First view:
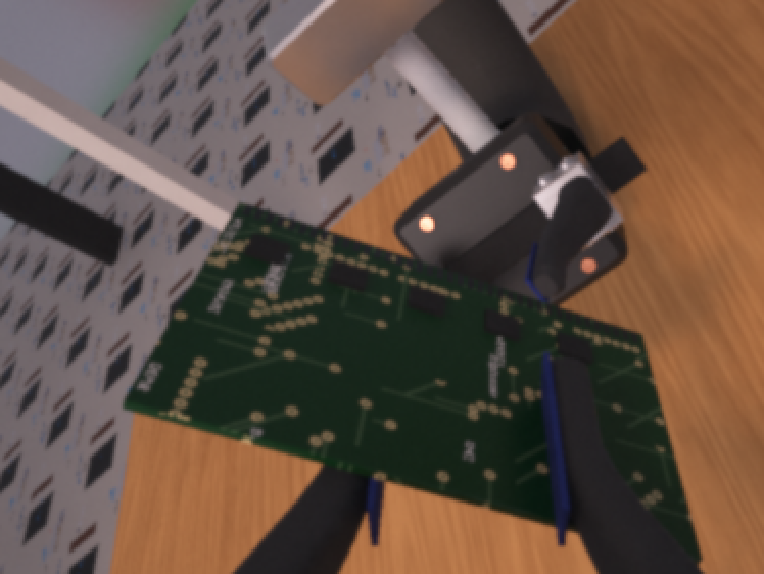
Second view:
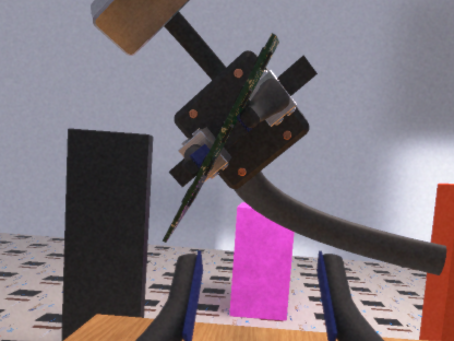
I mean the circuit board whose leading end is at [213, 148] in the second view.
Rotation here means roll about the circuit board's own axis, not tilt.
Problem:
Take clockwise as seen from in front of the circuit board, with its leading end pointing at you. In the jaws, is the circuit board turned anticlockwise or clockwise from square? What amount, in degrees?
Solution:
anticlockwise, 20.6 degrees

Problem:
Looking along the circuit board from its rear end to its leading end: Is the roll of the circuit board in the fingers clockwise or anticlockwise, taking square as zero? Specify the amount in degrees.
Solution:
clockwise, 20.6 degrees

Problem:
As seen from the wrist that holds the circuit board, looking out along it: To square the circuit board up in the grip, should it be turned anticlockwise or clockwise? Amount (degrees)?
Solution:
anticlockwise, 20.6 degrees

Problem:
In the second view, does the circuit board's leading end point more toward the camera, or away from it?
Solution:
toward

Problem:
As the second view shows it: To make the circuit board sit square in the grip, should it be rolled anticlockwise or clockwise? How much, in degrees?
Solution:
clockwise, 20.6 degrees
